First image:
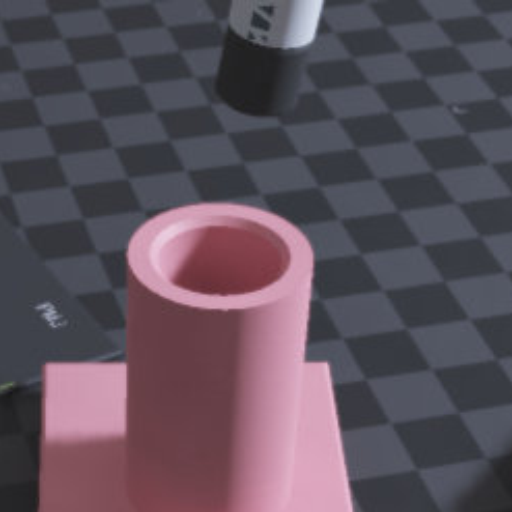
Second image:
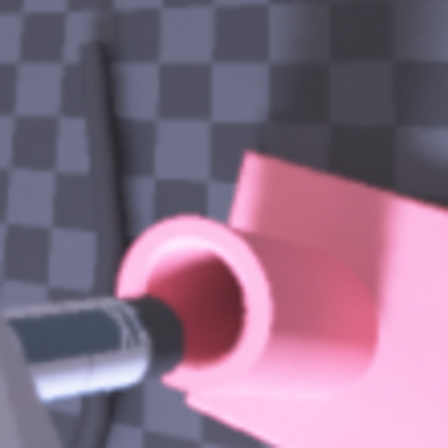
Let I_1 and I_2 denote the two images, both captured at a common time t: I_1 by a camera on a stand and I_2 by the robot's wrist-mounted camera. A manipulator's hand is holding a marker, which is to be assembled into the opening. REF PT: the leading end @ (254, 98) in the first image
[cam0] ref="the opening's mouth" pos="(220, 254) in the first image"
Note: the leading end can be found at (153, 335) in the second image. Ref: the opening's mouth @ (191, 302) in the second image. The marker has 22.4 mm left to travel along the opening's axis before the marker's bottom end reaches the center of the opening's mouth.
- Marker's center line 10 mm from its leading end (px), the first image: (269, 36)
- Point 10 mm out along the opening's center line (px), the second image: (162, 297)
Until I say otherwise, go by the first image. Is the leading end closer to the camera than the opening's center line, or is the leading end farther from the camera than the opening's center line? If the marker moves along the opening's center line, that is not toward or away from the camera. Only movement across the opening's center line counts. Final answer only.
Farther
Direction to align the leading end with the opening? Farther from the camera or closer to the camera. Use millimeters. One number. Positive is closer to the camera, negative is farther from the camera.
7.1
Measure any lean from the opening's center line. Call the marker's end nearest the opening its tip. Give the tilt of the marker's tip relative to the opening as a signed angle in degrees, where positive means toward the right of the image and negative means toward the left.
-8°
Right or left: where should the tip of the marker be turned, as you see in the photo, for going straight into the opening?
right
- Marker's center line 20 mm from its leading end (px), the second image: (79, 346)
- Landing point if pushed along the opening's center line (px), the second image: (221, 343)
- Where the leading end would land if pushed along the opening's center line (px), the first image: (246, 229)
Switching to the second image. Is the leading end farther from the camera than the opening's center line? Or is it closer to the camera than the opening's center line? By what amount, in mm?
5.6 mm closer
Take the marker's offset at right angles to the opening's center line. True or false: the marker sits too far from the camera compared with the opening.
False
